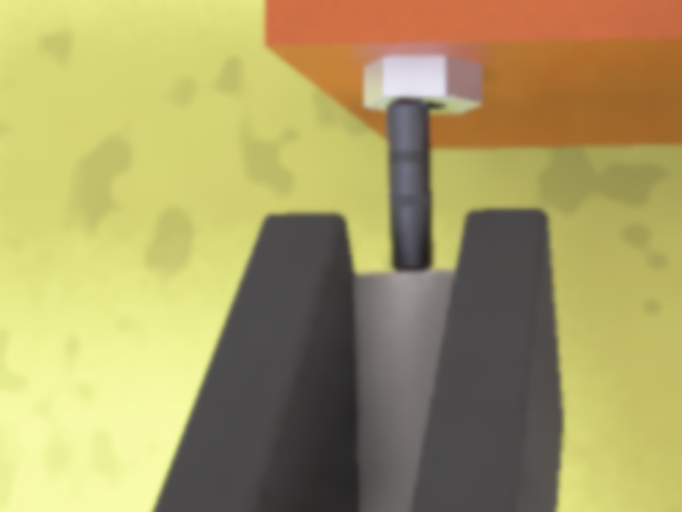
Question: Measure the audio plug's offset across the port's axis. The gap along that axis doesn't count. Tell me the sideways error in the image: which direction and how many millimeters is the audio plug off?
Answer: Left, 1 mm

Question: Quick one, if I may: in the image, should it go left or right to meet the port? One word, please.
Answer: right

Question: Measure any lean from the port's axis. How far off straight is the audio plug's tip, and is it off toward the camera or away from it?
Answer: 6°, toward the camera

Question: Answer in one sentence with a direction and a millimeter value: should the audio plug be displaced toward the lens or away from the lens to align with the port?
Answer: It should be displaced 4 mm away from the lens.

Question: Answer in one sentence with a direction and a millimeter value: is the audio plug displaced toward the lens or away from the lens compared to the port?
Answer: It is displaced 4 mm toward the lens.

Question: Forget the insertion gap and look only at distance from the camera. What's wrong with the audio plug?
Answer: Too close to the camera.
